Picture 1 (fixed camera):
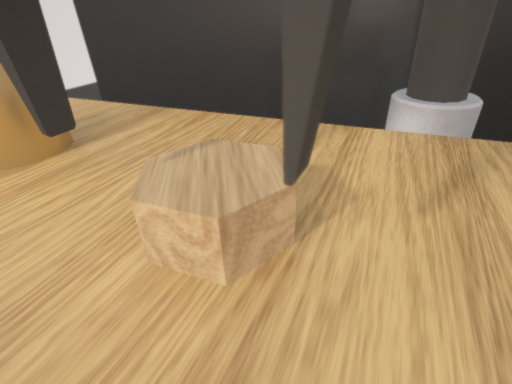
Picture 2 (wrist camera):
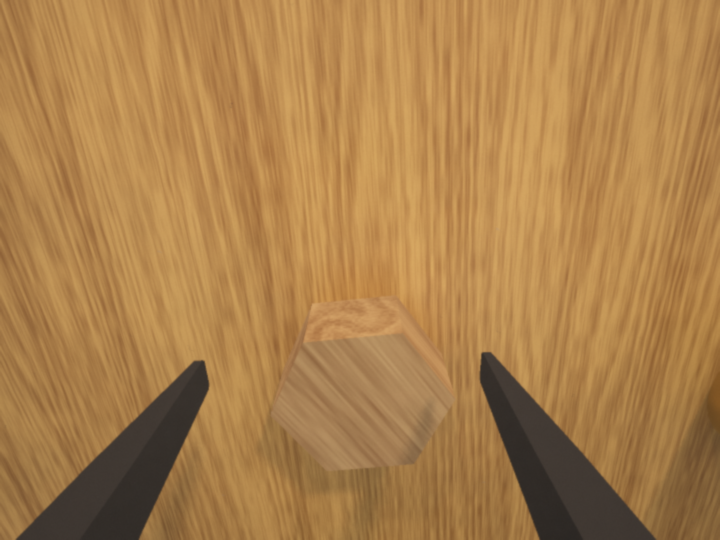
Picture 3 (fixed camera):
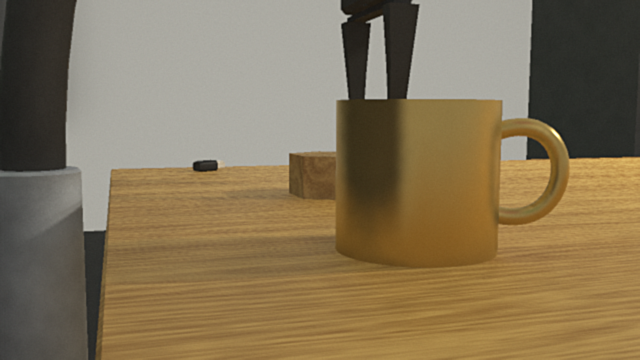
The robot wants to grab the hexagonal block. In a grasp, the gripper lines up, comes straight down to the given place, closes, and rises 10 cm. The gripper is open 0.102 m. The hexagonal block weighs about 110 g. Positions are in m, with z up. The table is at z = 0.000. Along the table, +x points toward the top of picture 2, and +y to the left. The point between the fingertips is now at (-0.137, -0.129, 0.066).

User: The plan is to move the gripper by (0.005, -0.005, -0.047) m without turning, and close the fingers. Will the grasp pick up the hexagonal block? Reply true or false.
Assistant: false

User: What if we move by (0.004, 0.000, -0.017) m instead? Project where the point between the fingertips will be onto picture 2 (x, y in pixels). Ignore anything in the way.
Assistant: (344, 336)

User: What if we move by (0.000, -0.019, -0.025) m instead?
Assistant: (390, 334)
